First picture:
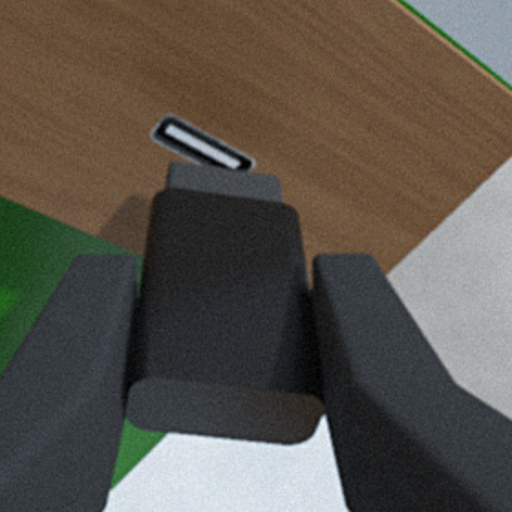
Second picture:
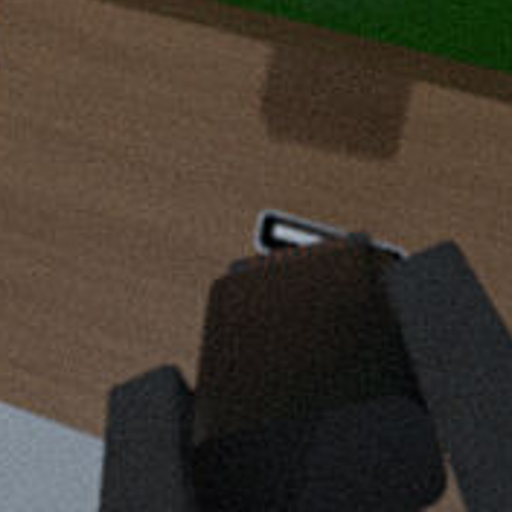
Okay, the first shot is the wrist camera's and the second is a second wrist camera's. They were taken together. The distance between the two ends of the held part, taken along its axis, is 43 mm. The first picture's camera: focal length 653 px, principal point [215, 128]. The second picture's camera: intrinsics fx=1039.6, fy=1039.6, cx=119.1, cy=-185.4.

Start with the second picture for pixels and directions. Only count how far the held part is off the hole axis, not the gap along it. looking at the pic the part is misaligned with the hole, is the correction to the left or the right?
to the right

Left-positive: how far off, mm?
3.1 mm

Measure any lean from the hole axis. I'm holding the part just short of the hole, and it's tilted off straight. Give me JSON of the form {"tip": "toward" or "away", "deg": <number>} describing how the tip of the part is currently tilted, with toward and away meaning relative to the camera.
{"tip": "away", "deg": 7}

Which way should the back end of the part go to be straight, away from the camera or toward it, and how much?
Away from the camera, 7 degrees.

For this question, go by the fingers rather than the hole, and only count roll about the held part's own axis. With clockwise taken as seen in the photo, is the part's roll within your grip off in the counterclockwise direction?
No

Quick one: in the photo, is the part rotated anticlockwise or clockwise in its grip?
It's rotated clockwise in its grip.

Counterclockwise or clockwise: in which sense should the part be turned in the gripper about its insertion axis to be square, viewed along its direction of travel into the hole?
Counterclockwise

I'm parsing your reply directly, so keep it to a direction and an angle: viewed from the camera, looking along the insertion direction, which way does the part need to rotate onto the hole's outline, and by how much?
clockwise 27°

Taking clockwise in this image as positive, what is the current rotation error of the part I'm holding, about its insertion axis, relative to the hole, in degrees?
-27°

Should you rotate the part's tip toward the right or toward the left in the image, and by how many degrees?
Toward the right, 7°

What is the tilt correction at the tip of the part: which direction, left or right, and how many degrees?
Right, 7°

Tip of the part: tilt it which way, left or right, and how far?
7° to the right
